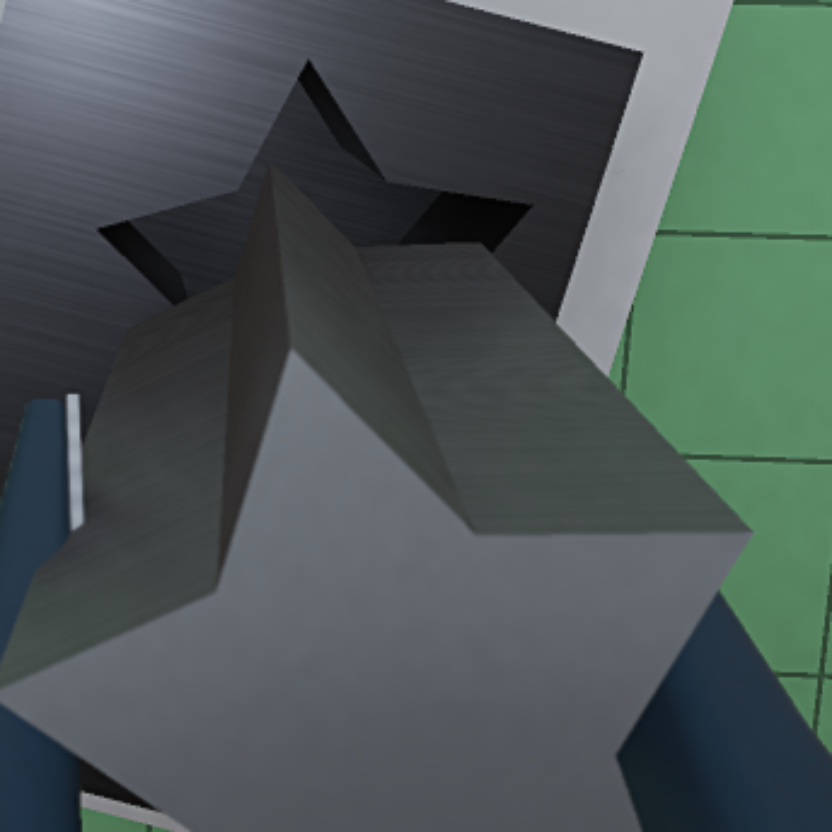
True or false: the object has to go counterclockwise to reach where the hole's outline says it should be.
False.
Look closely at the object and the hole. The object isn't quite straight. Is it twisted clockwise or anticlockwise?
anticlockwise
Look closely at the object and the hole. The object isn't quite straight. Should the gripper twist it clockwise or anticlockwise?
clockwise
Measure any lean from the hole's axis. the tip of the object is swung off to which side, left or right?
right
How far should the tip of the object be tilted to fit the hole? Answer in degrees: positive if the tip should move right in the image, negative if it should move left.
-5°
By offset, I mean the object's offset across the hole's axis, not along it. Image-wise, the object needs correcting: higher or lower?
Higher
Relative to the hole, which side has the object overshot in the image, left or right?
Left
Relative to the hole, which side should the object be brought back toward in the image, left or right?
Right
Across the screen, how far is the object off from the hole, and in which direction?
0.9 mm to the left
